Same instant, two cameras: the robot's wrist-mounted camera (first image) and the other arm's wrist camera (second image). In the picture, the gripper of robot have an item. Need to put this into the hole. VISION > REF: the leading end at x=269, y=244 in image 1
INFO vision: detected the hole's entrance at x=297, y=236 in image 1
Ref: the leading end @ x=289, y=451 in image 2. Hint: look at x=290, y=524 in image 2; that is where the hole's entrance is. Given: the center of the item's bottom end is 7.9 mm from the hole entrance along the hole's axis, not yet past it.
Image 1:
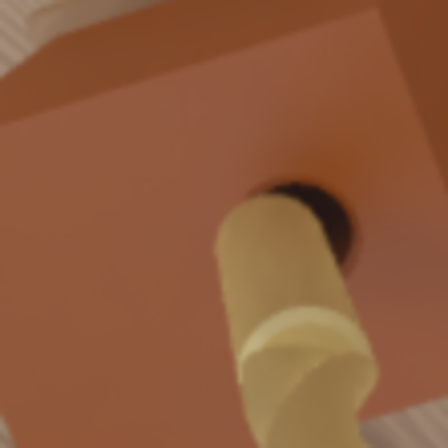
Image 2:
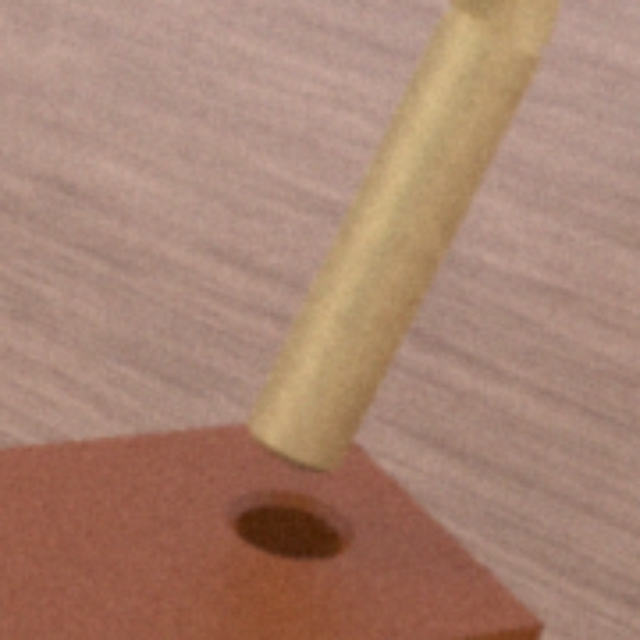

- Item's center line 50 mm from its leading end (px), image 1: x=308, y=376
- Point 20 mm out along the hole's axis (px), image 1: x=254, y=302
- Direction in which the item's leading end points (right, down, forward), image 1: [-0.28, -0.18, 0.94]
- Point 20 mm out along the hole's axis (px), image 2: x=324, y=360
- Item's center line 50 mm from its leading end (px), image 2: x=499, y=20
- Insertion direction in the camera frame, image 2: [-0.12, 0.90, 0.42]
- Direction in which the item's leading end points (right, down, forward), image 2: [-0.38, 0.88, 0.27]
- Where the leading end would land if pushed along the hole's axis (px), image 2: x=277, y=514
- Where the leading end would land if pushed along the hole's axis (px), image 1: x=286, y=220

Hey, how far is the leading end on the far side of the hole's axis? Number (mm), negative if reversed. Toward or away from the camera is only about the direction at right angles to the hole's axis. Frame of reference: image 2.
1

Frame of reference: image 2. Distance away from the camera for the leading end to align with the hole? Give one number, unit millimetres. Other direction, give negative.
-1

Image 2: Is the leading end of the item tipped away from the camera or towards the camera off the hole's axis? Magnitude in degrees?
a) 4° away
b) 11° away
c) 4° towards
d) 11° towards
d

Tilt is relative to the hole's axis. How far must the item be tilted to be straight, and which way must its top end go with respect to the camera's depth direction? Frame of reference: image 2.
11 degrees, top end toward the camera

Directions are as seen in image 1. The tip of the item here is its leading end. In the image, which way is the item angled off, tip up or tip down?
Tip down

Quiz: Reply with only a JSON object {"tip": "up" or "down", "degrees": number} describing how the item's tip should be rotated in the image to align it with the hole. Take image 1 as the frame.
{"tip": "up", "degrees": 6}
